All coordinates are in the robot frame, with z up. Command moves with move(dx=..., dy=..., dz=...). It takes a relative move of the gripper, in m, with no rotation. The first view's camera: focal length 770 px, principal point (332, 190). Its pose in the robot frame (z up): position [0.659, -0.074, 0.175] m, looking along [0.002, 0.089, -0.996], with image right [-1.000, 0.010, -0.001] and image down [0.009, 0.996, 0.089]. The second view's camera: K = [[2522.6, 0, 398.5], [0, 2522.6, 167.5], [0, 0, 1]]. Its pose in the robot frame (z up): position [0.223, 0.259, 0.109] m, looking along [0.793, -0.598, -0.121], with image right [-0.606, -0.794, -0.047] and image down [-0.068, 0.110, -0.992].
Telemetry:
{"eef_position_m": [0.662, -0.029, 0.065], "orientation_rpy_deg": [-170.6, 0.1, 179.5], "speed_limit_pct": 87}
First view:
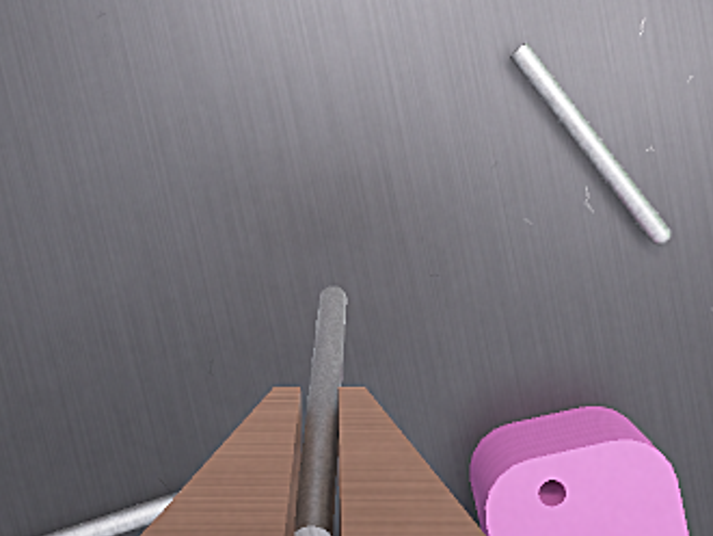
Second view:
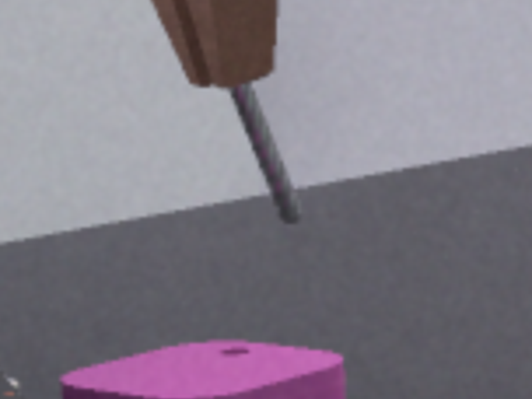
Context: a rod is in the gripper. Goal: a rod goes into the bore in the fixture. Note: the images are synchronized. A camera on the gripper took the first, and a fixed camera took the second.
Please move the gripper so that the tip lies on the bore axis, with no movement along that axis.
move(dx=-0.046, dy=0.047, dz=0.000)
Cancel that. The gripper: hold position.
move(dx=0.000, dy=0.000, dz=0.000)
